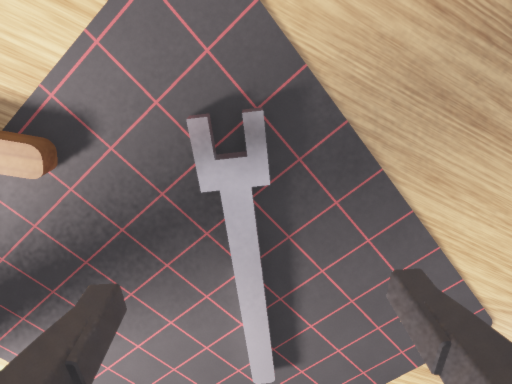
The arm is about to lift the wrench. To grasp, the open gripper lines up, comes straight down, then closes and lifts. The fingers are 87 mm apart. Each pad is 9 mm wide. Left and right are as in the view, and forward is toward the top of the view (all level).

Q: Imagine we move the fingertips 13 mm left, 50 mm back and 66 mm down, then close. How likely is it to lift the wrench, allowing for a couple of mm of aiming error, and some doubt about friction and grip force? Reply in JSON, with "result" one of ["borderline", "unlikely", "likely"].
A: {"result": "borderline"}
